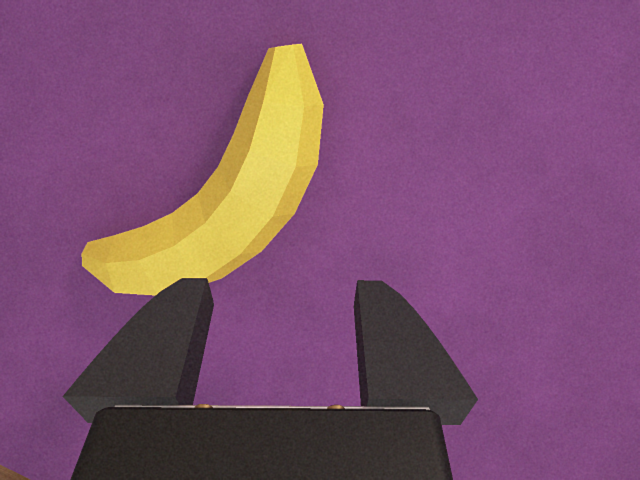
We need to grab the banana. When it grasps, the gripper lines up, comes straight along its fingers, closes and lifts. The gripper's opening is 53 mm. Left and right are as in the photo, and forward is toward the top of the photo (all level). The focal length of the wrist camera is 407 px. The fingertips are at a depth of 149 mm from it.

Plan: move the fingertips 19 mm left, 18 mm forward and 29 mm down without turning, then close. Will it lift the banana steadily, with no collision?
No.
